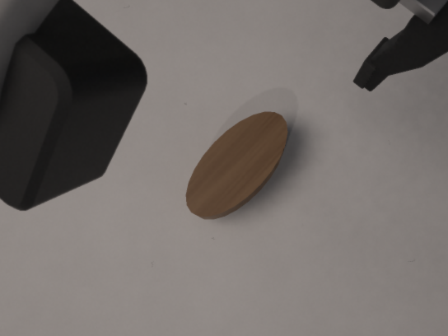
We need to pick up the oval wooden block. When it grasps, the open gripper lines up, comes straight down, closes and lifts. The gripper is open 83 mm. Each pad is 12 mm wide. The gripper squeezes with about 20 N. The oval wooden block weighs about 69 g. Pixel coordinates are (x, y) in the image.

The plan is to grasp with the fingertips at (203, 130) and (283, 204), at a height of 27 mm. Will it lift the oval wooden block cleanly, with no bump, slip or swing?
Yes.
